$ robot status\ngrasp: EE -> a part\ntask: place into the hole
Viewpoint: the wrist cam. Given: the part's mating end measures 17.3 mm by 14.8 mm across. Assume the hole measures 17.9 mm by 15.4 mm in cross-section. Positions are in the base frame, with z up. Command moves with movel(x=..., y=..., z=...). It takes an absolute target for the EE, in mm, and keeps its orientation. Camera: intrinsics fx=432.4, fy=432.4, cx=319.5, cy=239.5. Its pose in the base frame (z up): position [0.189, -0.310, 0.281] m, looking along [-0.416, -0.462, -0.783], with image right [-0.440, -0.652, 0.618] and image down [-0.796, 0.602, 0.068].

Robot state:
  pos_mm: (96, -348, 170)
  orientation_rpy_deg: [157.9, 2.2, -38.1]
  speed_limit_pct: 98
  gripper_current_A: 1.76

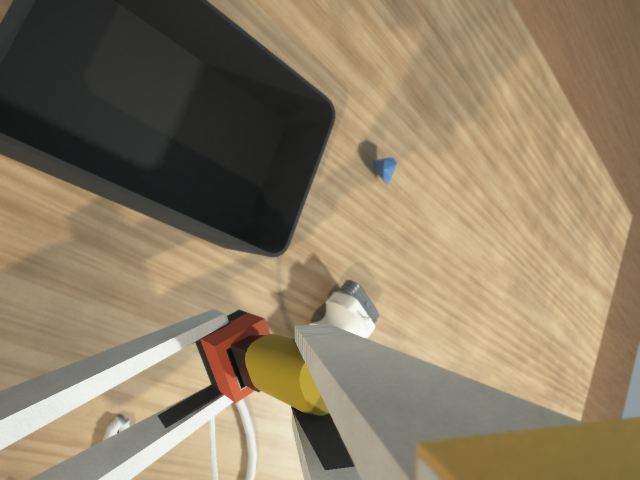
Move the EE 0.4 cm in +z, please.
movel(x=96, y=-348, z=174)
